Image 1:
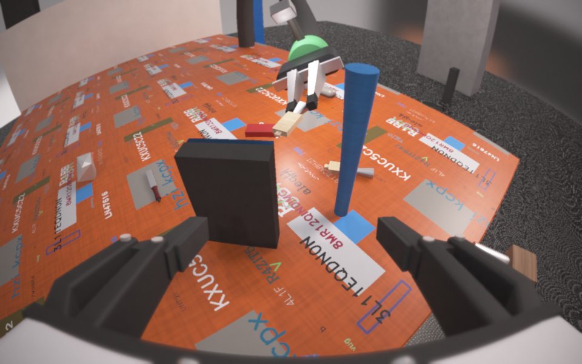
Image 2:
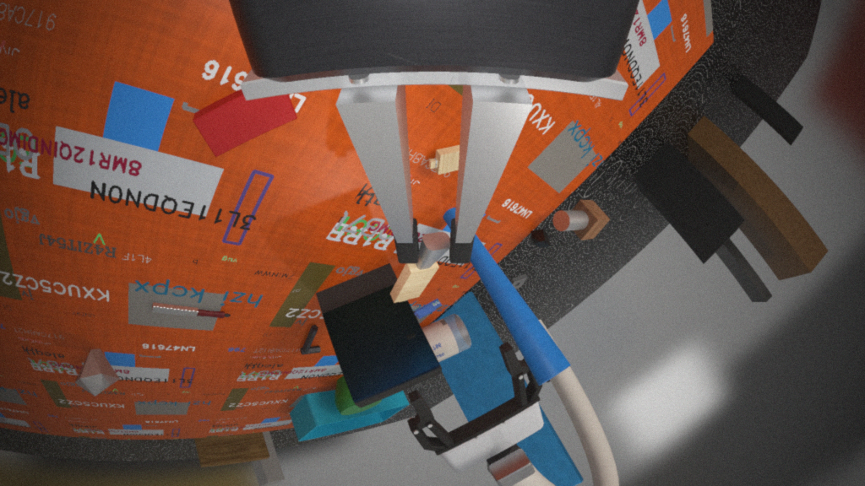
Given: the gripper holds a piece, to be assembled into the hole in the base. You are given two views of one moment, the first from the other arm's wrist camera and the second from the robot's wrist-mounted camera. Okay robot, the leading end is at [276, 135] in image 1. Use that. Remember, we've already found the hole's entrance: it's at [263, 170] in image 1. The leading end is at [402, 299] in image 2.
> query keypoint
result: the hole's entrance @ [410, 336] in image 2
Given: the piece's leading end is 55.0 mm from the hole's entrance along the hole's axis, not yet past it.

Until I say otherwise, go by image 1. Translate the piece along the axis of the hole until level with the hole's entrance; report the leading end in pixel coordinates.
[265, 174]

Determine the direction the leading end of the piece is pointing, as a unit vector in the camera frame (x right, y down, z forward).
[-0.47, 0.68, -0.57]

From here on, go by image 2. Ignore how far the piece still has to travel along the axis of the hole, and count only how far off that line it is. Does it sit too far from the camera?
Yes.

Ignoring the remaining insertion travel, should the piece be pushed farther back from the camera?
No.

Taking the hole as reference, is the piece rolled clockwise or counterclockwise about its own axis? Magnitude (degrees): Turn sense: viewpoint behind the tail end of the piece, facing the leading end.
Unclear from this view: somewhere between 10 degrees clockwise and 22 degrees counterclockwise. I'd look again from closer, or from another side.

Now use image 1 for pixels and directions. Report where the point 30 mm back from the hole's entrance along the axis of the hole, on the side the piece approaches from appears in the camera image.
[270, 148]

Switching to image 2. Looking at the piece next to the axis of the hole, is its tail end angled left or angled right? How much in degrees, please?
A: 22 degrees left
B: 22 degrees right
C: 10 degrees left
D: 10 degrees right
B

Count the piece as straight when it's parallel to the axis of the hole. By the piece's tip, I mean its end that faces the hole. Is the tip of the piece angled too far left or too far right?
Too far left

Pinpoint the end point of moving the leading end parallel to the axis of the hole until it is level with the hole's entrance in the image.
[410, 331]

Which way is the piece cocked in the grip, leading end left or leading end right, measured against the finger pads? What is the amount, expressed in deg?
21 degrees left

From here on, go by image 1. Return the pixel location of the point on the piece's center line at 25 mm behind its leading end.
[289, 121]

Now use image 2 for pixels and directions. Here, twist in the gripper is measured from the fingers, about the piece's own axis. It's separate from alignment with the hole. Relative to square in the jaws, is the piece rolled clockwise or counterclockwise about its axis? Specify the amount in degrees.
Can't tell exactly from this view: somewhere between 13 degrees counterclockwise and 45 degrees counterclockwise. I'd look again from closer, or from another side.

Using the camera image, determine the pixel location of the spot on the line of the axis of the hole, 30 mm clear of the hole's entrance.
[406, 320]

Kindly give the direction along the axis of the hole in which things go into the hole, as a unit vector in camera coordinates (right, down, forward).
[0.02, 0.57, 0.82]

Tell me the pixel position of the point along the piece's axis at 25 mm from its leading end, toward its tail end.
[415, 277]

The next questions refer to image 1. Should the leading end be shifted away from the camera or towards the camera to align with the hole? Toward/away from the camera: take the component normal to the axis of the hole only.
Towards
